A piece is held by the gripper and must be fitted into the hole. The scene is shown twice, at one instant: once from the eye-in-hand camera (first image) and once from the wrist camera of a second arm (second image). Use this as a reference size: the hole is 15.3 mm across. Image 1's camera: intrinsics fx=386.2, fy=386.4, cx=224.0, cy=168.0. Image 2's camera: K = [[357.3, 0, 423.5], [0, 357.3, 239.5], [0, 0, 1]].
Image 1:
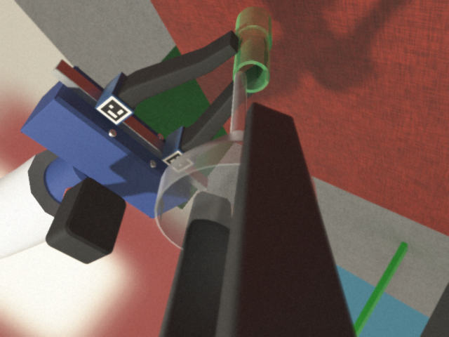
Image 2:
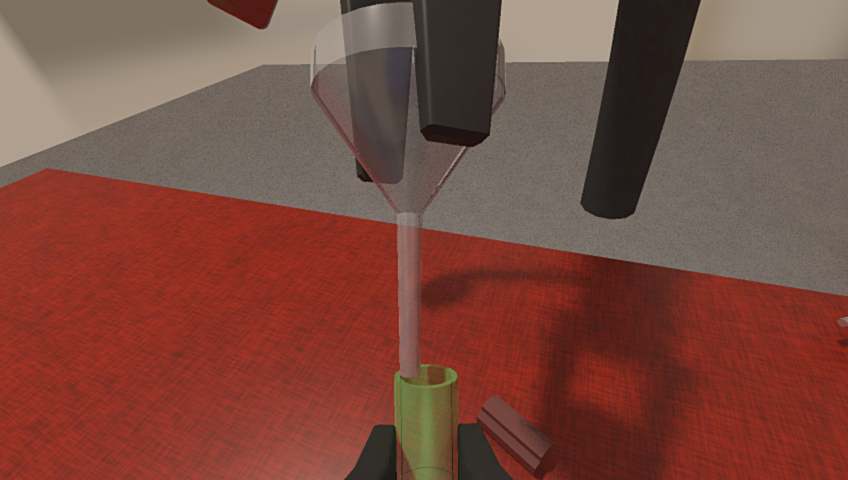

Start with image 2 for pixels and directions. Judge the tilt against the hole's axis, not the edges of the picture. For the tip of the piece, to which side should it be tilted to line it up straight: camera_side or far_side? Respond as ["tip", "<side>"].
["tip", "far_side"]
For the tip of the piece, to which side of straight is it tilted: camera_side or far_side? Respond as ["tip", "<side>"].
["tip", "camera_side"]
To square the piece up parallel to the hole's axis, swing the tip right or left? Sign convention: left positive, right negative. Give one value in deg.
-1
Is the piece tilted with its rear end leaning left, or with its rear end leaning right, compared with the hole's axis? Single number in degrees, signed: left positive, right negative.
-1
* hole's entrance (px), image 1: (251, 77)
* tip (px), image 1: (240, 76)
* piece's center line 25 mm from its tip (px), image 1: (239, 106)
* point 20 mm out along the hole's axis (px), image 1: (249, 101)
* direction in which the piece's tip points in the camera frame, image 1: [0.05, -0.72, 0.70]
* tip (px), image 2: (410, 374)
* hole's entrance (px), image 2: (425, 375)
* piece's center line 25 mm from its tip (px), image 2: (410, 287)
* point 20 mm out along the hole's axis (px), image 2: (424, 308)
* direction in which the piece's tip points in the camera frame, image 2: [0.00, 1.00, -0.04]
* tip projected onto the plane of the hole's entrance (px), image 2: (410, 379)
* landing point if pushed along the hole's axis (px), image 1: (240, 74)
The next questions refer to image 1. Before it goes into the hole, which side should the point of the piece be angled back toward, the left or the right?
It should be angled back toward the right.
